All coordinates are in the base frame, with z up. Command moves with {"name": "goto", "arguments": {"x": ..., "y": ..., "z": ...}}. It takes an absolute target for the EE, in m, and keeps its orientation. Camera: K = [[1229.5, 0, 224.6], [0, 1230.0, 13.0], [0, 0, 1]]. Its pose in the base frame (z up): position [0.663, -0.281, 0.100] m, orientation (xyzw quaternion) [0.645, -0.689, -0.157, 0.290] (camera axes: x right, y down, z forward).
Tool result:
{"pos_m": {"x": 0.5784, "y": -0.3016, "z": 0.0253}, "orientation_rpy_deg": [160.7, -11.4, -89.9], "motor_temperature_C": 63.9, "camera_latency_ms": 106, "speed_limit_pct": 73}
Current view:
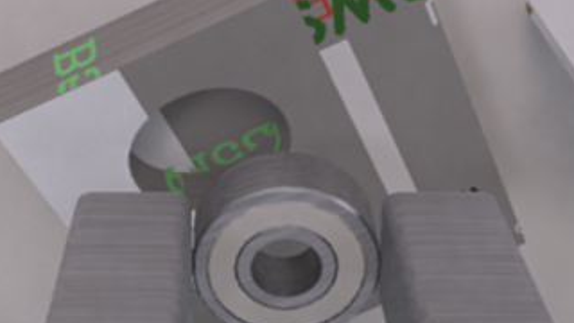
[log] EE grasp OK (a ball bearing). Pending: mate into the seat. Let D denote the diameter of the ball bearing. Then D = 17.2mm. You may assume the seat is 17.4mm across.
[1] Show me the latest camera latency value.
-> 106 ms
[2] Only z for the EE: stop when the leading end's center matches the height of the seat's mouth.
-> {"name": "goto", "arguments": {"x": 0.5784, "y": -0.3016, "z": 0.0107}}
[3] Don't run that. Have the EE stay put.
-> {"name": "goto", "arguments": {"x": 0.5784, "y": -0.3016, "z": 0.0253}}
